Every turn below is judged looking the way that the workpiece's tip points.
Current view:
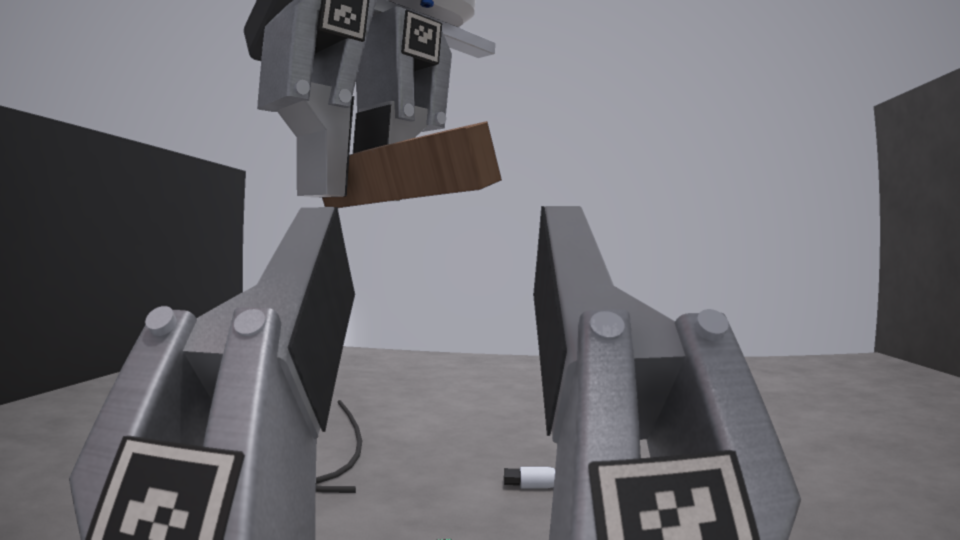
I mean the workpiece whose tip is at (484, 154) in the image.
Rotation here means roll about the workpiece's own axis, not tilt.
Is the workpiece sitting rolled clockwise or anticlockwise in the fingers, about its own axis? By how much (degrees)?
22 degrees clockwise
